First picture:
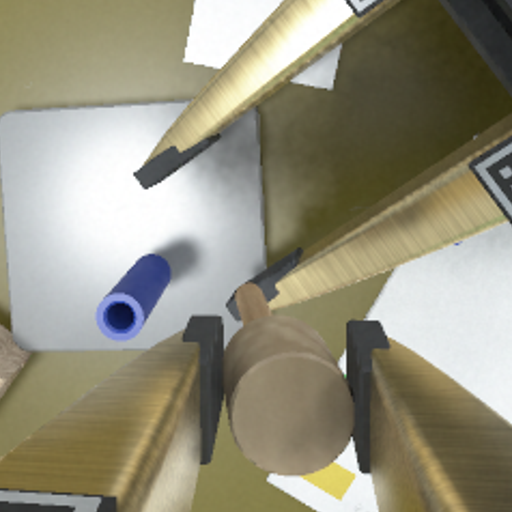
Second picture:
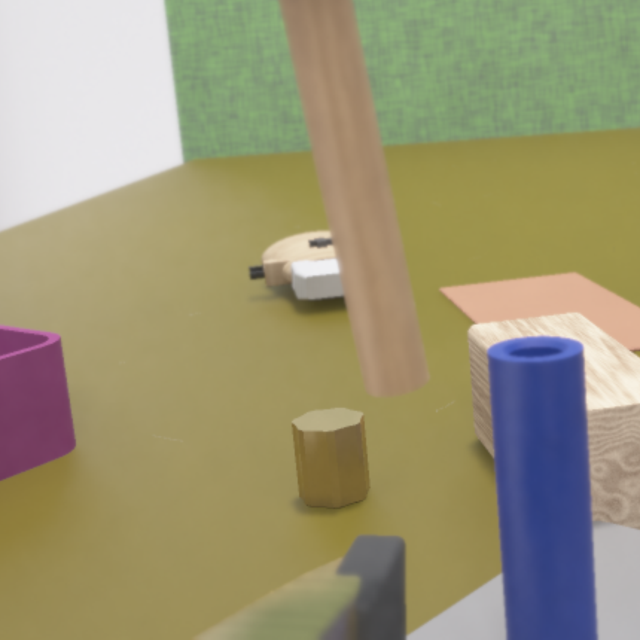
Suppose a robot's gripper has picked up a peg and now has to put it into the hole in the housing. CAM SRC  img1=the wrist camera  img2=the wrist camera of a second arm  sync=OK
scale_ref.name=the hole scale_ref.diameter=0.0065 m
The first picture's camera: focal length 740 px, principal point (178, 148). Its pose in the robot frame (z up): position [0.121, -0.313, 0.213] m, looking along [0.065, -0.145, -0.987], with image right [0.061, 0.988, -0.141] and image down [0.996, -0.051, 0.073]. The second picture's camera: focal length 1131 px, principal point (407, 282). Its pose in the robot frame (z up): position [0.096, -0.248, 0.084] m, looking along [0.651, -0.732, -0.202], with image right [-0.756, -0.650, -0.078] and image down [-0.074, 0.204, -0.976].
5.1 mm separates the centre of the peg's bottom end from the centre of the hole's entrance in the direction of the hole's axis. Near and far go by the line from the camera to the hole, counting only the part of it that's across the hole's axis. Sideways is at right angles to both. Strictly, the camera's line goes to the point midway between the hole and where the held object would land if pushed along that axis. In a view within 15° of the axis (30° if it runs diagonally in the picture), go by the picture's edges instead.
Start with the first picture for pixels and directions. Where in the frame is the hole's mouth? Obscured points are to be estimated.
(119, 317)

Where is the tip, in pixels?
(249, 296)

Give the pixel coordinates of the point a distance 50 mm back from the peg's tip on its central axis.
(284, 391)

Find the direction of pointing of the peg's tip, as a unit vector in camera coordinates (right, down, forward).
[-0.01, -0.09, 1.00]

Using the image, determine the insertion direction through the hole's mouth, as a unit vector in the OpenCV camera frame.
[0.14, -0.07, 0.99]

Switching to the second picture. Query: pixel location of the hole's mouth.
(535, 348)

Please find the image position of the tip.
(397, 382)

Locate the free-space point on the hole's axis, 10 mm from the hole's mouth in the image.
(530, 264)

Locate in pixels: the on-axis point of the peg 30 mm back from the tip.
(329, 64)

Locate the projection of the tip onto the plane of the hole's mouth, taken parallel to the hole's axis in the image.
(401, 434)

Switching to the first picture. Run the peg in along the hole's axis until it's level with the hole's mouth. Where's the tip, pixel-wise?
(250, 290)

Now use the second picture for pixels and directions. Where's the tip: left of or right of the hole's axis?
Left

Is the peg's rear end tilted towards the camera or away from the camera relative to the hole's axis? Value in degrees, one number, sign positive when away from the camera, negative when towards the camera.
-6

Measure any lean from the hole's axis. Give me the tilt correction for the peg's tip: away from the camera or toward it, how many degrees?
Toward the camera, 6°

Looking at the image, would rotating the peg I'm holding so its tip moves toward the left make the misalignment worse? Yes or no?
No

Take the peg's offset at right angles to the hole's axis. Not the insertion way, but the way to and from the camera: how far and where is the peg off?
27.2 mm too close to the camera

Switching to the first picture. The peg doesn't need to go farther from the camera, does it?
Yes, it does.

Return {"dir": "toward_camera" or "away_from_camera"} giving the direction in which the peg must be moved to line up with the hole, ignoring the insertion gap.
{"dir": "away_from_camera"}
